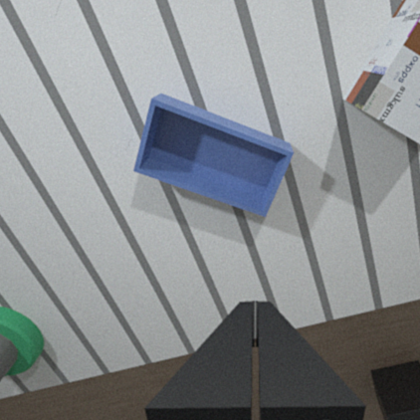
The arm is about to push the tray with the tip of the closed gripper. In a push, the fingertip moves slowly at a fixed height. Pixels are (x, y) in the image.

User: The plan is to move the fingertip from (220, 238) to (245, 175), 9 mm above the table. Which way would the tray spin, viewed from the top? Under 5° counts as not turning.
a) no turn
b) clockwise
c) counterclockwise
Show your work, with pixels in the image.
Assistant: In the image, it goes mostly up.
The center of mass is at (215, 155).
The push's line passes right of the center of mass.
Pushing up, right of the center of mass, turns it counterclockwise.
Answer: c
